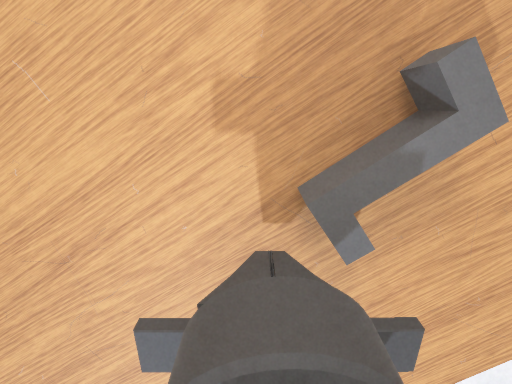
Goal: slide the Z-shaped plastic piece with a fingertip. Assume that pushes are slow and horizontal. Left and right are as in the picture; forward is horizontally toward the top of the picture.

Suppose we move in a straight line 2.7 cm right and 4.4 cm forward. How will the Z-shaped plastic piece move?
It slides, and turns clockwise by about 10° (seen from above).

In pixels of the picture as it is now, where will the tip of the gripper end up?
(326, 174)
